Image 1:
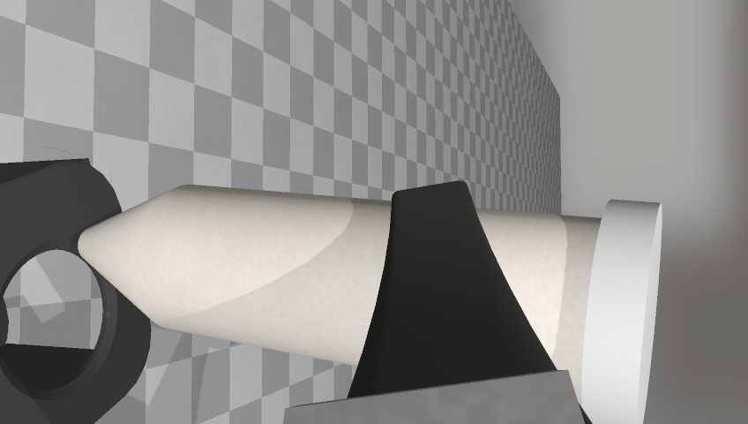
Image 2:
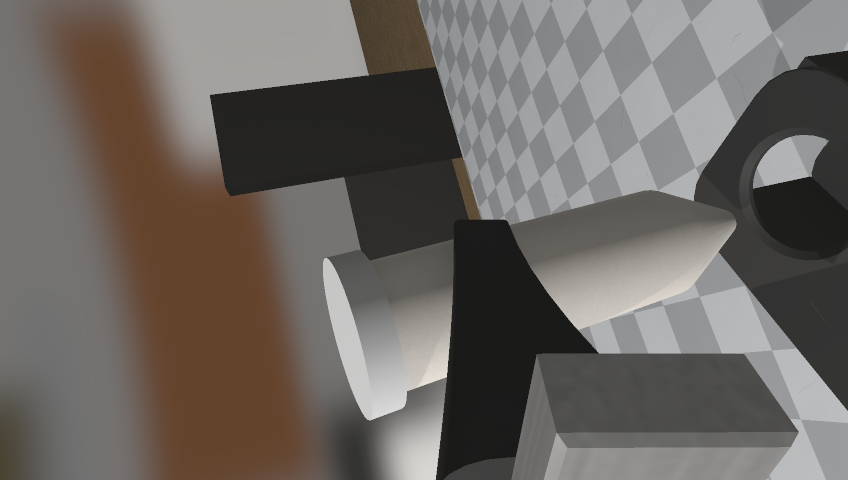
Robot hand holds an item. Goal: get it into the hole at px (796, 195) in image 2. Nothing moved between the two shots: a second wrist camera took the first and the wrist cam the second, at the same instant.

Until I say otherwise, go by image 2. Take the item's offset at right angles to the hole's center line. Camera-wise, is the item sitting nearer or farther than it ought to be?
farther

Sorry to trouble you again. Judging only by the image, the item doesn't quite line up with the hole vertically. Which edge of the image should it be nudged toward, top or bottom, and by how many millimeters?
Top, 2.7 mm

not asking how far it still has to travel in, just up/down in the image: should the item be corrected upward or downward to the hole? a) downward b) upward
b

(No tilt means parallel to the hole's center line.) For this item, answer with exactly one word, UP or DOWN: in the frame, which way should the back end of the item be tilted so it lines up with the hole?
UP

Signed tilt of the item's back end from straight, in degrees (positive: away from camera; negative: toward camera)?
-6°

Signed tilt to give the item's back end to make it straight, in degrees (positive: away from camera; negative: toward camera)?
+6°

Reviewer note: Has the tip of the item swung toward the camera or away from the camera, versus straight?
The tip has swung 6° away from the camera.
